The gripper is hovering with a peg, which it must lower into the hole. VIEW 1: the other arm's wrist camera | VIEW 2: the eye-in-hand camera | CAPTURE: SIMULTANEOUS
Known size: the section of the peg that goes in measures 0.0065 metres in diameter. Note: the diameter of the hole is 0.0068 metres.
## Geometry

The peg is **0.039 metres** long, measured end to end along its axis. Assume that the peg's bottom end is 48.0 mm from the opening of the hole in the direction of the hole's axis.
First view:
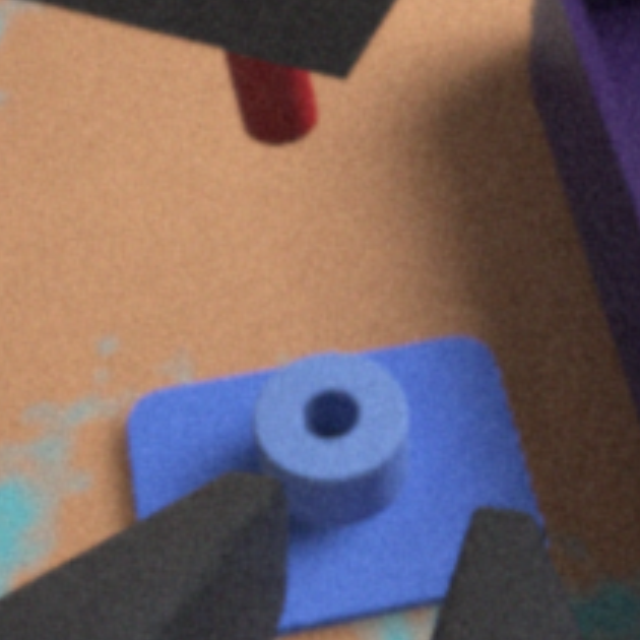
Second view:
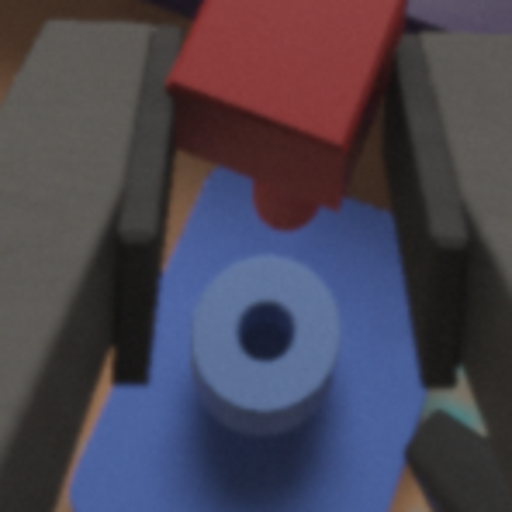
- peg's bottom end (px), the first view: (280, 117)
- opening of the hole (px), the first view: (329, 414)
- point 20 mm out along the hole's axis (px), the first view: (312, 309)
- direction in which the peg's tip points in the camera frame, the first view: [0.03, 0.49, 0.87]
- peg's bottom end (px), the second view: (287, 196)
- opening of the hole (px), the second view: (266, 332)
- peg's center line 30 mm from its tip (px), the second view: (289, 79)
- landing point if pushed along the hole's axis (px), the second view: (274, 336)
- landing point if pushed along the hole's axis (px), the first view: (329, 422)
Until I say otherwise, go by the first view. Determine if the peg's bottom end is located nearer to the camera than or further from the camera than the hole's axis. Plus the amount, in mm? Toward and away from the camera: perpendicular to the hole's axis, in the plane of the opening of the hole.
nearer, 1.1 mm
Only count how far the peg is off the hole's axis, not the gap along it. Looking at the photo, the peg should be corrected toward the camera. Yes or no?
No
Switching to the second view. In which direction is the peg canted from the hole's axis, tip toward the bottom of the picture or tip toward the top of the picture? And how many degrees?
up, 2°
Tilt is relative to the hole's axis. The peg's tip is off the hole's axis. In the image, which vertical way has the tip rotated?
Up
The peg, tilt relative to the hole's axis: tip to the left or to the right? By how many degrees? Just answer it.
right, 1°
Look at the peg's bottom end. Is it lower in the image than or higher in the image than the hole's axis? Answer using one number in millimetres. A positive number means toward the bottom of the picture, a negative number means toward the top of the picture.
0.5
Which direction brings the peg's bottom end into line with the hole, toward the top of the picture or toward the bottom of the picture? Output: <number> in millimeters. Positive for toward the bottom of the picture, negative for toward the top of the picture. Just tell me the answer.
-0.5
